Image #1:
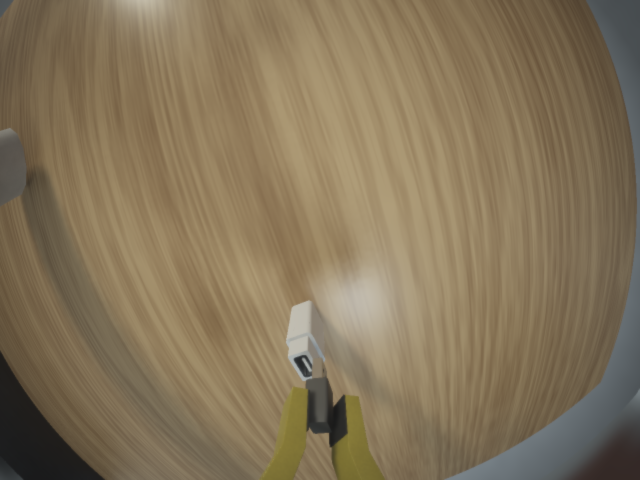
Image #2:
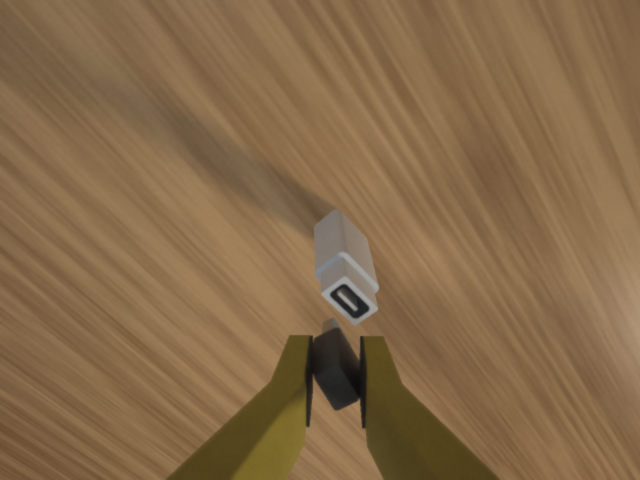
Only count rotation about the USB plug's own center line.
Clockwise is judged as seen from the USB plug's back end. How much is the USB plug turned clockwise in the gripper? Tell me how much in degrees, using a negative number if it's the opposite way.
-30

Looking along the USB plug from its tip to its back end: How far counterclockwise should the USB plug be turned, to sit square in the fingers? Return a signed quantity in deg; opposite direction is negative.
+30

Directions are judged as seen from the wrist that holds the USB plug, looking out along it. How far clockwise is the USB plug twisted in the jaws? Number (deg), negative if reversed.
-30

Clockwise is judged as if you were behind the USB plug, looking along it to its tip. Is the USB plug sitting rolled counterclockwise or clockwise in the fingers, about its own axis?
Counterclockwise
